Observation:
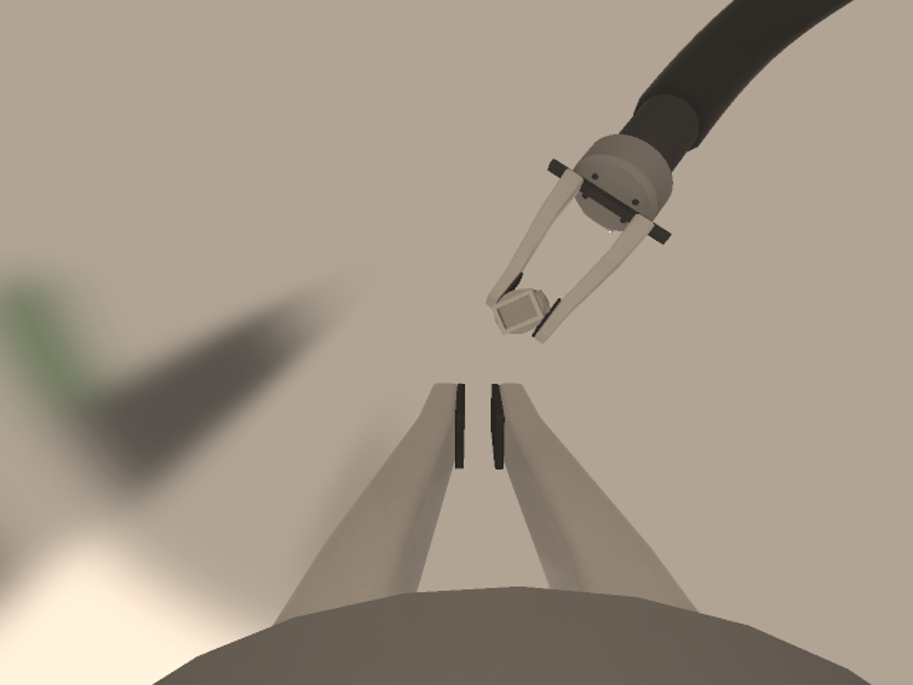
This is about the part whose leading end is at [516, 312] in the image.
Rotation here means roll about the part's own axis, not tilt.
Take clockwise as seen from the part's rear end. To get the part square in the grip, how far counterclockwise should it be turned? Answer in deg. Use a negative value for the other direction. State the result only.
-32
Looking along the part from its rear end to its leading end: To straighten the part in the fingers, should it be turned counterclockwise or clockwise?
clockwise
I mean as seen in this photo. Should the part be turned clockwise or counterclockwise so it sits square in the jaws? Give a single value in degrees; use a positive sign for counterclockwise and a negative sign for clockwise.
32
